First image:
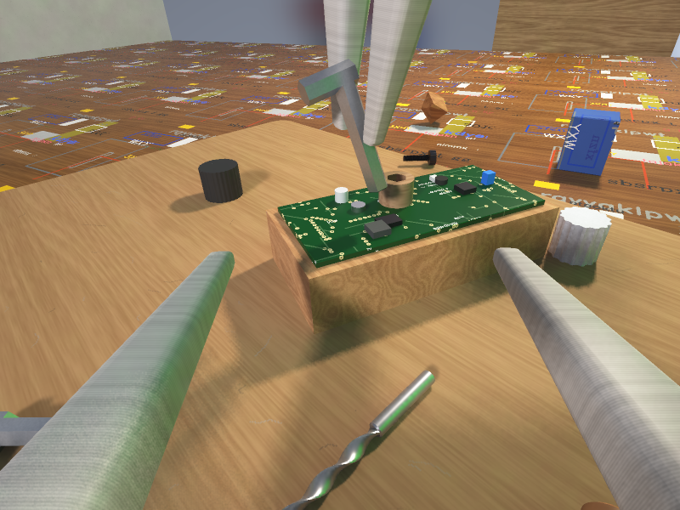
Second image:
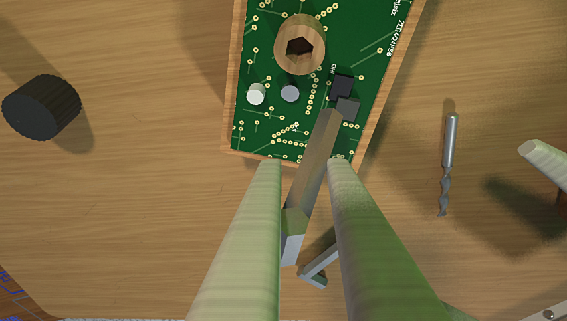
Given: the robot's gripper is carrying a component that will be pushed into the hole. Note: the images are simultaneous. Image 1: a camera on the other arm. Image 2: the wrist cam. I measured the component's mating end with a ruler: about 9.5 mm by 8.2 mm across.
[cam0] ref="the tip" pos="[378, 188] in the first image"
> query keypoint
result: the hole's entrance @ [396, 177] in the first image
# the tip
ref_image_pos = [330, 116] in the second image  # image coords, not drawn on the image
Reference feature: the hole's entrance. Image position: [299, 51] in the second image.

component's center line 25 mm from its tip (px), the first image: [360, 133]
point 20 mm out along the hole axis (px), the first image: [398, 136]
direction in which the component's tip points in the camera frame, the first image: [0.33, 0.81, 0.48]
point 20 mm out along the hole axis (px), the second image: [294, 76]
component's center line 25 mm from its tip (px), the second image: [312, 169]
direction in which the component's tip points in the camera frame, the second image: [0.31, -0.74, 0.60]
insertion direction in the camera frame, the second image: [0.10, -0.60, 0.79]
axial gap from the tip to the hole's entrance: 5 mm
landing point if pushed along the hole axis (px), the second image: [330, 109]
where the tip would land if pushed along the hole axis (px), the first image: [378, 198]
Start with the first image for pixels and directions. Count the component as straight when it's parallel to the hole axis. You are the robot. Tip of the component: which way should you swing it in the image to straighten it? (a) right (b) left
b
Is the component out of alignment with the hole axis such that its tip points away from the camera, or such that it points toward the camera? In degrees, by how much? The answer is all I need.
1° toward
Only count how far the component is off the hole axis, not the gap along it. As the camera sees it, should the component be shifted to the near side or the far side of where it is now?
the far side
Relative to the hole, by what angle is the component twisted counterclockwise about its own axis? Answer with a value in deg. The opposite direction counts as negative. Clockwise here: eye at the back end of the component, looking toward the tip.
2
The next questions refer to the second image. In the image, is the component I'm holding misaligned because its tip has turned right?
Yes
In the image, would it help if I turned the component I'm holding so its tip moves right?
No
